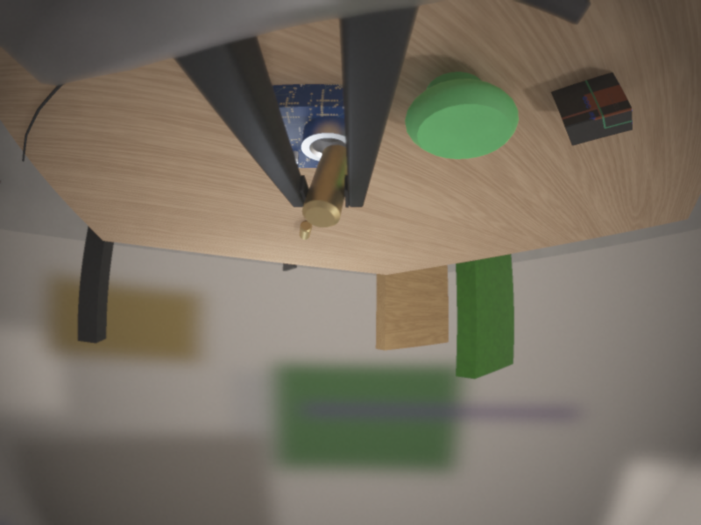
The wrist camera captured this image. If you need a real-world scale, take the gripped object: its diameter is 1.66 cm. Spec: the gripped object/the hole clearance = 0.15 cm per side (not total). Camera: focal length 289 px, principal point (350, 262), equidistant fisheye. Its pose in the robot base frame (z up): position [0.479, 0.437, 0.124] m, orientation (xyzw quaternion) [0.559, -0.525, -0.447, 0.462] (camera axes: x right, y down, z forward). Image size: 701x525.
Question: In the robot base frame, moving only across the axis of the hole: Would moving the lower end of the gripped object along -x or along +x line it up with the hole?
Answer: -x
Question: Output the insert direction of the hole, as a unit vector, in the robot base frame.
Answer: [0.00, 0.00, -1.00]
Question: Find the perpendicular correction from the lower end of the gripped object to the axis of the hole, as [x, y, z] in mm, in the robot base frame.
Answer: [-12.6, 5.5, 0.0]
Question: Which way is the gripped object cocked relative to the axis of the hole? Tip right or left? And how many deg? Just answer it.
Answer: 9° right
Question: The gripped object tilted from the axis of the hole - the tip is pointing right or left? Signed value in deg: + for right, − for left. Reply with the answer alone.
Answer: +9
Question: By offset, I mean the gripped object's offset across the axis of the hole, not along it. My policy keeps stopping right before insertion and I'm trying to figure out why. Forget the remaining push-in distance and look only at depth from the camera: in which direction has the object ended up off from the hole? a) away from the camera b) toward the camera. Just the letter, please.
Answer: b
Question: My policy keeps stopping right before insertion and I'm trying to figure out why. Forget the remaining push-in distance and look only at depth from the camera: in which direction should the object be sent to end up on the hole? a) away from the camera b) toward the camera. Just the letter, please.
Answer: a
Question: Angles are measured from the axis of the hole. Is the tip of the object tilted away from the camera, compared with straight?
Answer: Yes
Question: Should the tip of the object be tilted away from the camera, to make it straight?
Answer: No
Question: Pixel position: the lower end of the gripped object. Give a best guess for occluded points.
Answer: (337, 155)
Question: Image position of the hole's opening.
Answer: (328, 148)
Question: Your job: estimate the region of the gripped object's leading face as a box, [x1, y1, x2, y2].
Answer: [326, 145, 349, 164]
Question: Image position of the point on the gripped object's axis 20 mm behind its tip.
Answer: (330, 179)
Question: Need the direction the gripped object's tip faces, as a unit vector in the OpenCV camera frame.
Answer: [0.13, -0.82, 0.55]
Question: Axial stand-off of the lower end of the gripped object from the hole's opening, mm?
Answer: 12.3 mm
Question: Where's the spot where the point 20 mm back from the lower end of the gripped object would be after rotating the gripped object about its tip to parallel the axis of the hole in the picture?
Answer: (336, 189)
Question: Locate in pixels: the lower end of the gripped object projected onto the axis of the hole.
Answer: (327, 166)
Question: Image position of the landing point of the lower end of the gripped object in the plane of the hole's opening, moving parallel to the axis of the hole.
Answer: (338, 136)
